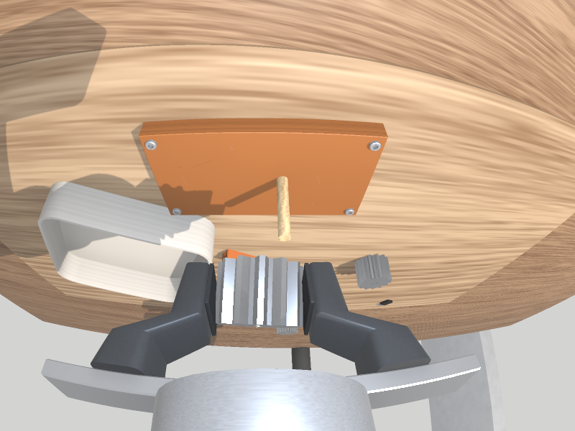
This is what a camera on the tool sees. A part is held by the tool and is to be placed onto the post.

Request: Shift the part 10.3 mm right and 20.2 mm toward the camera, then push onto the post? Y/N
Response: No. That move goes the wrong way. Swing the part's rear end 3° right and 11° toward the camera, pivoting on its leading end. Move the part 10.3 mm right and 20.2 mm away from the camera. Then guide it straight on.
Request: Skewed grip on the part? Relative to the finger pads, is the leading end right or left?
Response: right
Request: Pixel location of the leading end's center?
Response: x=260, y=265
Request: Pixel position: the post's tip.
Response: x=284, y=238
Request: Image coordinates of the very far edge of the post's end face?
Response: x=284, y=241
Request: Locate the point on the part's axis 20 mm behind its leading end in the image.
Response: x=258, y=317
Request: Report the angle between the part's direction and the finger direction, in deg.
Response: 31°
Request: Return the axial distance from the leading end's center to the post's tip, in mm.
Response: 22.9 mm
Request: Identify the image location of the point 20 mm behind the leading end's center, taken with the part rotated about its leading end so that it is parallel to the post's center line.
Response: x=260, y=316
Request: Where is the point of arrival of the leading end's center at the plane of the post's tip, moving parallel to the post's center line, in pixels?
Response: x=260, y=215
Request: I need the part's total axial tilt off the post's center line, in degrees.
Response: 11°
